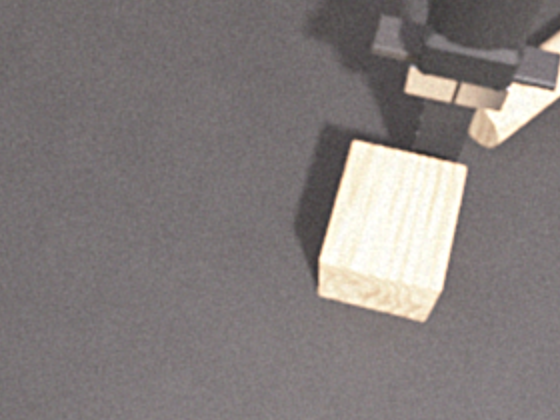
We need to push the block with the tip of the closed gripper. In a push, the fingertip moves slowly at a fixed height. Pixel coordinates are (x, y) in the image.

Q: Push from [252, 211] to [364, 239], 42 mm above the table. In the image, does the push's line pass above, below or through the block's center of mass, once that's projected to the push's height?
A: Below it

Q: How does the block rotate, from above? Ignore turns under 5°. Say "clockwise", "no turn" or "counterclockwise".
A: counterclockwise
